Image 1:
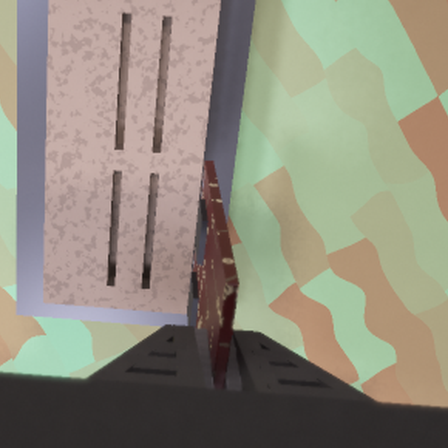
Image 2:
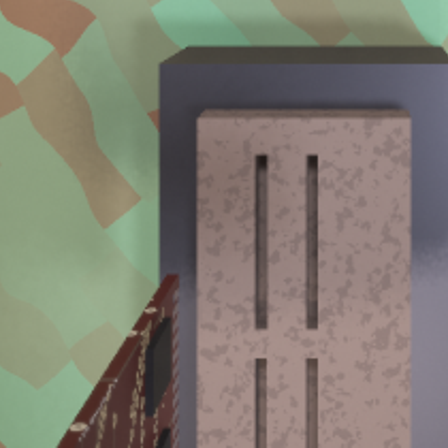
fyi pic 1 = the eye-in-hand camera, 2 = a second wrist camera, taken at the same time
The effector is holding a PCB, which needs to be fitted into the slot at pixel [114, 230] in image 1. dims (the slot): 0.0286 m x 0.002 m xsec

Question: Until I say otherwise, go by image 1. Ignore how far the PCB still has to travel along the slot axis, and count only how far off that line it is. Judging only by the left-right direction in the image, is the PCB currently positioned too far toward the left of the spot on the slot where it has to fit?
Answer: No

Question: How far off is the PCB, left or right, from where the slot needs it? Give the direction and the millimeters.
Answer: 18.2 mm right

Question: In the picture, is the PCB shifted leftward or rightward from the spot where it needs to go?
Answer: It's shifted rightward.

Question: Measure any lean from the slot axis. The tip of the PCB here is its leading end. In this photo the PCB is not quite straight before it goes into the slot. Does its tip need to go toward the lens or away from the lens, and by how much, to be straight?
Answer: Away from the lens, 2°

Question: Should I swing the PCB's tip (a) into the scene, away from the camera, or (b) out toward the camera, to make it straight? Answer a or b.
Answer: a

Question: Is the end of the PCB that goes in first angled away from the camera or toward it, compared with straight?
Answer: toward

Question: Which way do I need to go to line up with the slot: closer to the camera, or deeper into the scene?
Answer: Deeper into the scene.

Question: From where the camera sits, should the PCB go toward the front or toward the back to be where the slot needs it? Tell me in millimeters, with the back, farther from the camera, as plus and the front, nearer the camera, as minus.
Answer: +10.0 mm
